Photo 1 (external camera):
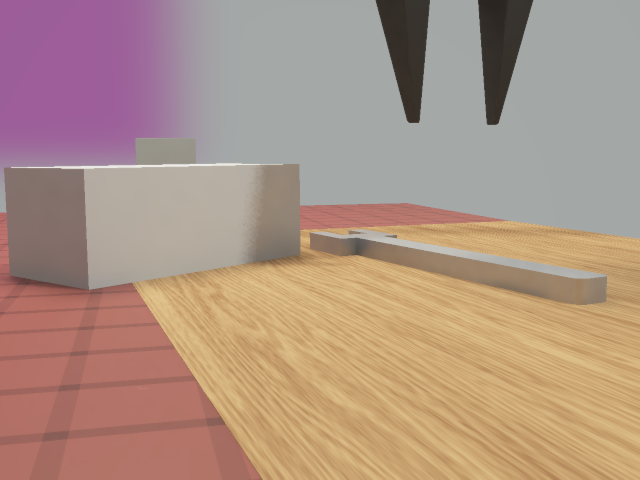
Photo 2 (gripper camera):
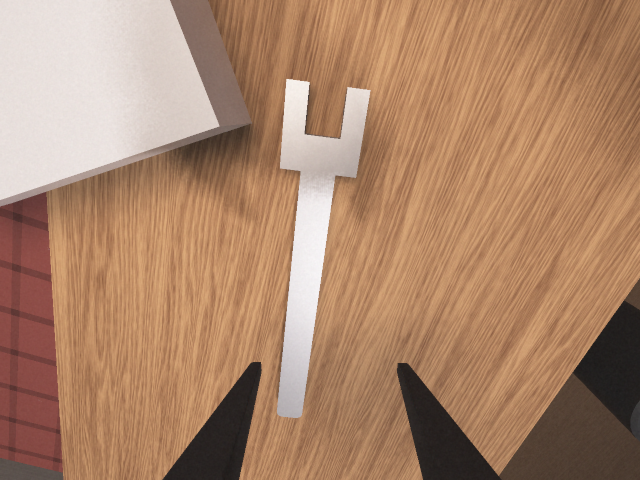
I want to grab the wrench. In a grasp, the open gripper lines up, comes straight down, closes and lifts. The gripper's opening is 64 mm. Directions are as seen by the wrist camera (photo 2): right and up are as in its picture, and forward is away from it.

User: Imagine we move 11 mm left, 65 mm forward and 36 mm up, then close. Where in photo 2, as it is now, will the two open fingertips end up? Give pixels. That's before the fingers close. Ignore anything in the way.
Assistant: [262, 275] and [357, 275]

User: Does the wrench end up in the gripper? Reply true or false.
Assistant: false
